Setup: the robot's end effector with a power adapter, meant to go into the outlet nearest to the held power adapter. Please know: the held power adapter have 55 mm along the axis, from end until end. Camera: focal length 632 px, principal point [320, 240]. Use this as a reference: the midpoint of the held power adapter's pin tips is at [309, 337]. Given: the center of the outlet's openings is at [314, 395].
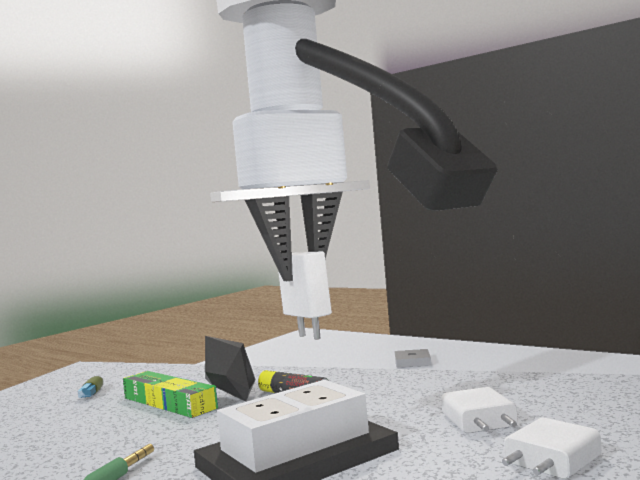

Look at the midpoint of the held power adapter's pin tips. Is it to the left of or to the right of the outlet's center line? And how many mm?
0.3 mm right

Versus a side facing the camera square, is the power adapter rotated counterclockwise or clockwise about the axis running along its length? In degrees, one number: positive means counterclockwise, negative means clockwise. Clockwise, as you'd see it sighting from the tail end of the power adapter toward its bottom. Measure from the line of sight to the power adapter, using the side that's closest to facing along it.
29

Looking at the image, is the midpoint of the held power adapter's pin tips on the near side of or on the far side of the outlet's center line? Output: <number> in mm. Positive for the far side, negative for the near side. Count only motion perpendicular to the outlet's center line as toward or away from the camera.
-1.3

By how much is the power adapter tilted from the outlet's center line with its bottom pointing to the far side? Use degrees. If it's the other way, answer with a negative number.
-2
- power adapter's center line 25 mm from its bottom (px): [305, 299]
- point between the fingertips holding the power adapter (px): [302, 278]
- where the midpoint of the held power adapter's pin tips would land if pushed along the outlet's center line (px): [315, 395]
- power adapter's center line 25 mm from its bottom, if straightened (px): [306, 299]
